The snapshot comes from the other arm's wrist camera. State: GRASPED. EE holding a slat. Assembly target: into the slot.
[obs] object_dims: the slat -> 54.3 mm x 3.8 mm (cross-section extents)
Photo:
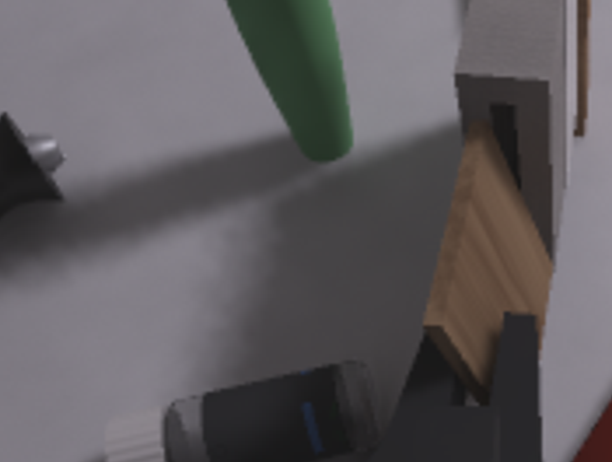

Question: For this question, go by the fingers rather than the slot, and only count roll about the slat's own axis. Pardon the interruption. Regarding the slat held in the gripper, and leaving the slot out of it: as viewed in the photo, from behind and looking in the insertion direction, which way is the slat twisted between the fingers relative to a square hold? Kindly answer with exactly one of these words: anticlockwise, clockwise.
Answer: anticlockwise
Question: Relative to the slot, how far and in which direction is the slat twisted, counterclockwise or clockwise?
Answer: It's twisted 15° counterclockwise.
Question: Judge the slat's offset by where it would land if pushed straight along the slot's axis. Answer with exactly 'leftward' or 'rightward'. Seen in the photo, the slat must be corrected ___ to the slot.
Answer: leftward
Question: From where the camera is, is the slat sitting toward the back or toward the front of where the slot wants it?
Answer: back
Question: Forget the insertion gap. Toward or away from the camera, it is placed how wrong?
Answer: Too far away from the camera
